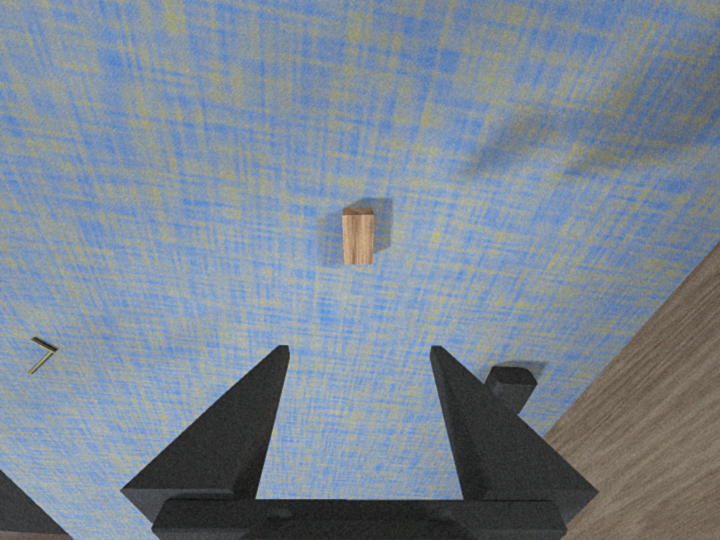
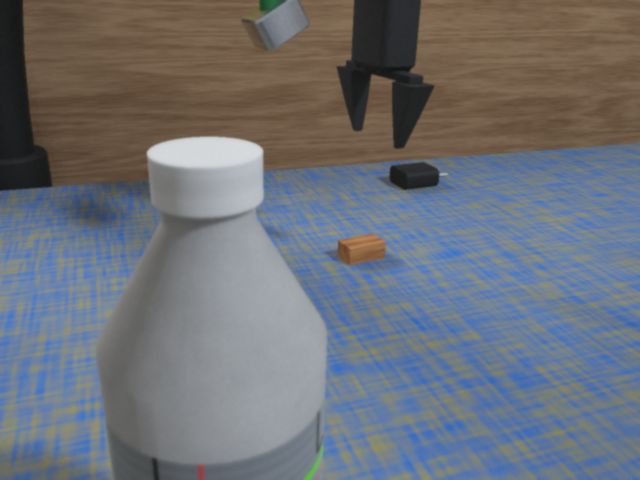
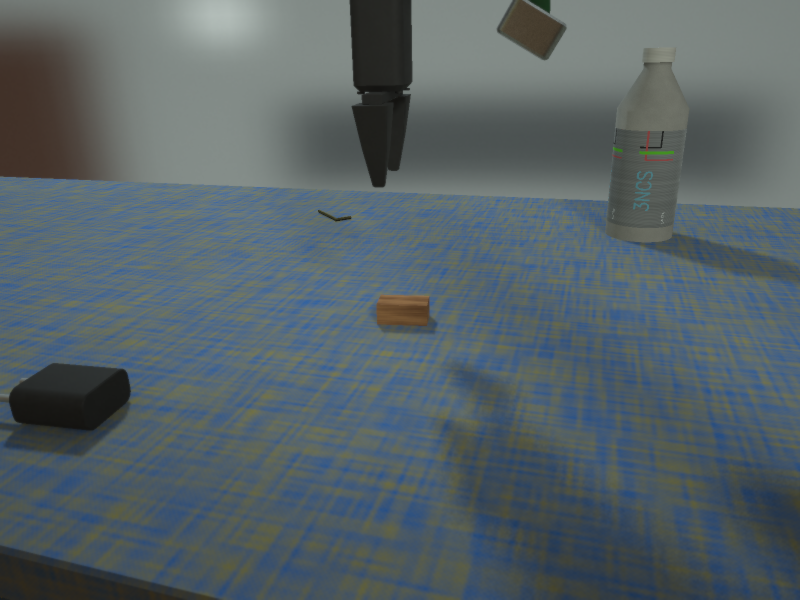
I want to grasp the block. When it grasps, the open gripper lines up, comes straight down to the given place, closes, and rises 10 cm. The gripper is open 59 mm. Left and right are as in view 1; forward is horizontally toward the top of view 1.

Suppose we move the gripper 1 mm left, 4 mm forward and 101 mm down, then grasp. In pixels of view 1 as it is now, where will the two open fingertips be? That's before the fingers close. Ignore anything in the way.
[318, 242] and [398, 242]

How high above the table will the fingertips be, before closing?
6 mm

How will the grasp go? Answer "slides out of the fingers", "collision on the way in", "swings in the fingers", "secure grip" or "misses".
secure grip

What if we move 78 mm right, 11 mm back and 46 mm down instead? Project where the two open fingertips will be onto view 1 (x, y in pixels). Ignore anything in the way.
[442, 304] and [542, 304]

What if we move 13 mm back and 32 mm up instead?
[272, 450] and [446, 450]
